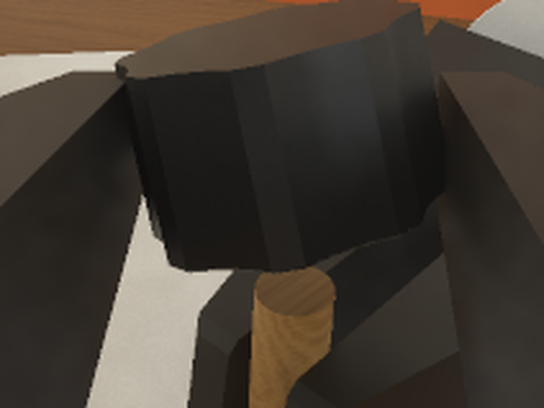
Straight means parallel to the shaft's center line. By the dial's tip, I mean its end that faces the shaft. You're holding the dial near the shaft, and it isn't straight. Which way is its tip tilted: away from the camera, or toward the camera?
toward

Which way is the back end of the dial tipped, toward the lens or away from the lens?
Away from the lens

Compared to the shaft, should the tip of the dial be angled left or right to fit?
Left.

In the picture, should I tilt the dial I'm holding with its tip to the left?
Yes

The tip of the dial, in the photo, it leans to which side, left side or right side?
right

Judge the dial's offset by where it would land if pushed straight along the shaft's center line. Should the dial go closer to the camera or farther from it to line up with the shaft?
Farther

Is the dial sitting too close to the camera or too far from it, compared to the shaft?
Too close
